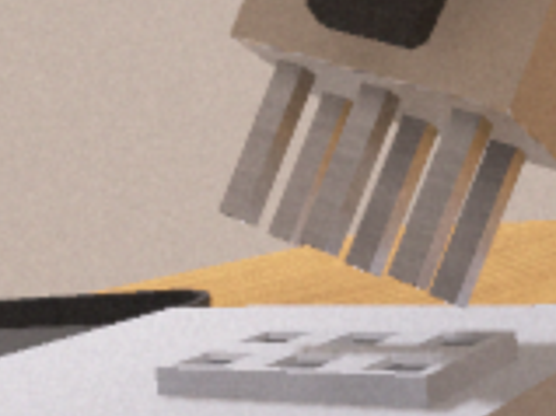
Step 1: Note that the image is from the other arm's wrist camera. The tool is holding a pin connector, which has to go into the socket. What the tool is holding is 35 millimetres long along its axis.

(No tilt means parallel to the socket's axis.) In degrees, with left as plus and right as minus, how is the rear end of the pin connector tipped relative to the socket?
-27.6°
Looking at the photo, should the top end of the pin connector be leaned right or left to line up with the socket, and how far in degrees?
Left, 27.6°
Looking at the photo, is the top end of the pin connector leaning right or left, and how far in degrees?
Right, 27.6°
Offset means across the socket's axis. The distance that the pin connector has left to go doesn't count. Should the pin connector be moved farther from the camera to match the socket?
No
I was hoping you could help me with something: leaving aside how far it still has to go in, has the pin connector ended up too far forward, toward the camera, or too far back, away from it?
back
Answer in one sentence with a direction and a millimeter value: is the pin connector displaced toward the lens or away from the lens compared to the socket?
It is displaced 11.2 mm away from the lens.
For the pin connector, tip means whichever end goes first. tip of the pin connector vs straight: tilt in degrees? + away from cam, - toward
-8.2°
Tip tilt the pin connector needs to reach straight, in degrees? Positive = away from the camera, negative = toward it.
+8.2°
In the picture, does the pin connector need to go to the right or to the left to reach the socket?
It needs to go to the left.
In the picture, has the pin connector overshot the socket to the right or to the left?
It has overshot to the right.
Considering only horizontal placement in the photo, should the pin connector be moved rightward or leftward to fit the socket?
It should be moved leftward.
